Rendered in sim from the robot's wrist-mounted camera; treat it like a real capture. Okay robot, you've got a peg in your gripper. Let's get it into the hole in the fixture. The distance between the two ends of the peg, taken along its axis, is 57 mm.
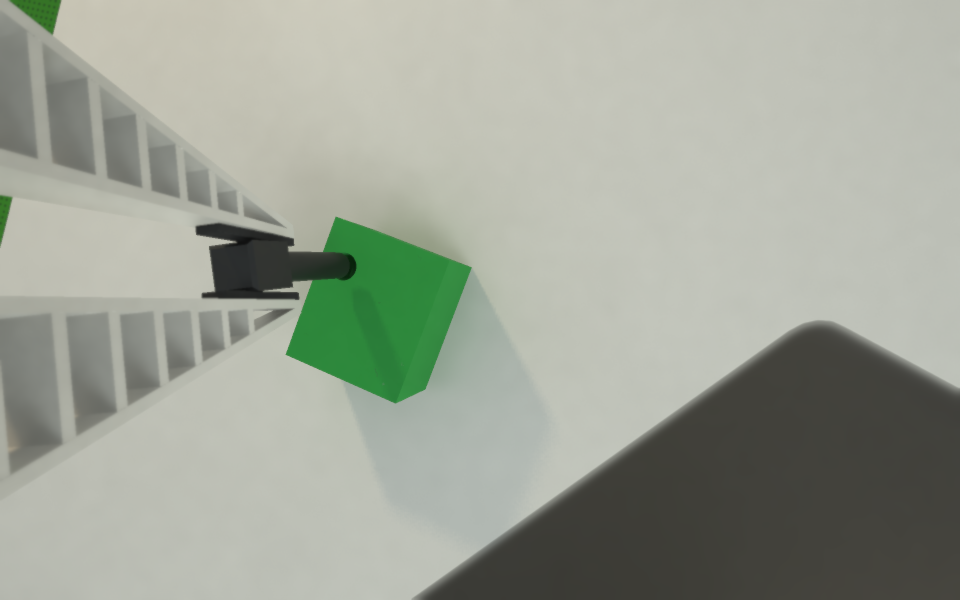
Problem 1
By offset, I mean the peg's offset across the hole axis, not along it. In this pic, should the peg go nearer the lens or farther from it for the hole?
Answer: Farther

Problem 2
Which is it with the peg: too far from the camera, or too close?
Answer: Too close to the camera, 0.9 mm.

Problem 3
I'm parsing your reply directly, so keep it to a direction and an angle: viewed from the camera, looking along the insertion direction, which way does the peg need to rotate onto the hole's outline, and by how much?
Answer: clockwise 27°

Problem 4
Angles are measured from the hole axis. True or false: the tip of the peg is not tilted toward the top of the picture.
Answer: False
